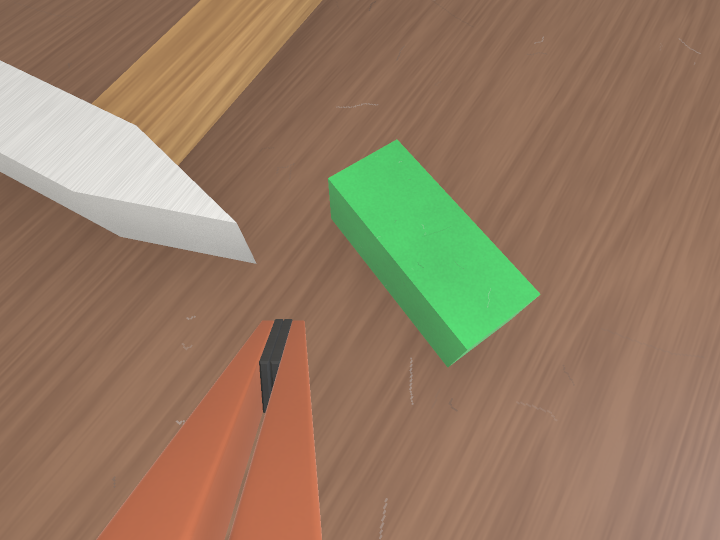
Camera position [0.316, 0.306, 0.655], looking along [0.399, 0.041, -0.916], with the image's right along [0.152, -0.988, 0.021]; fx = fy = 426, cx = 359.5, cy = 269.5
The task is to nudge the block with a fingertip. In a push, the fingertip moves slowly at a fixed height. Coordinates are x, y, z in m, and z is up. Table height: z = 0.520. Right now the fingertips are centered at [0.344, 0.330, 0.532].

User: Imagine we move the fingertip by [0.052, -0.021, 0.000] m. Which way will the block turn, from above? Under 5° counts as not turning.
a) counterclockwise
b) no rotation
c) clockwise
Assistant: c

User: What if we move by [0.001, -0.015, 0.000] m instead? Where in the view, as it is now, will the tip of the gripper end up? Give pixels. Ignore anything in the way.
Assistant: [335, 346]

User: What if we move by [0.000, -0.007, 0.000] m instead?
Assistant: [309, 345]
